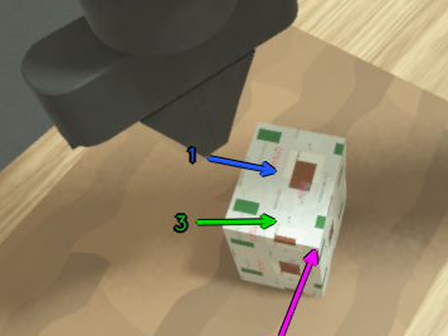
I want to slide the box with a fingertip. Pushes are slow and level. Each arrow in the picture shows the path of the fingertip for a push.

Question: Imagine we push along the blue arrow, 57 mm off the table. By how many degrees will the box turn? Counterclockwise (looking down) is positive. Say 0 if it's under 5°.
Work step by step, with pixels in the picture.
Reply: The push goes from (209, 158) to (273, 170).
In the picture, it goes mostly right.
The center of mass is at (291, 212). Projected to the push's height, it's at (290, 207).
The push's line passes above the center of mass.
Pushing right, above the center of mass, turns it clockwise.
Answer: -26
